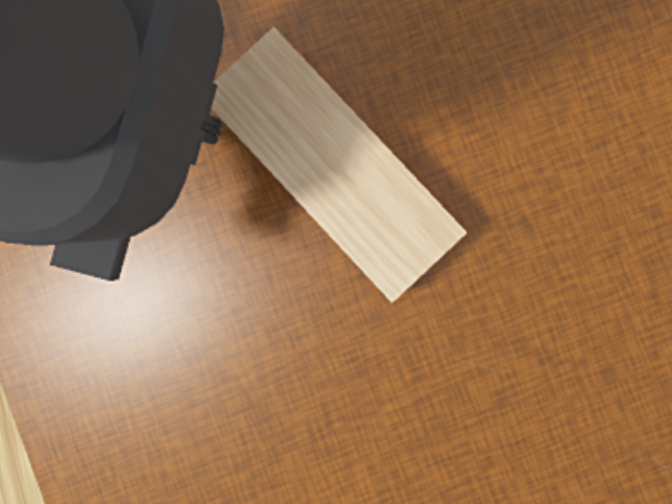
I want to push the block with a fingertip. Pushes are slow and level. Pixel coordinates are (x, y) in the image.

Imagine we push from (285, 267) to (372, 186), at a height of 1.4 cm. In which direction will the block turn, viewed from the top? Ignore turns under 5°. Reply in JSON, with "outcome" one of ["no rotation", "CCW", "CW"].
{"outcome": "CCW"}
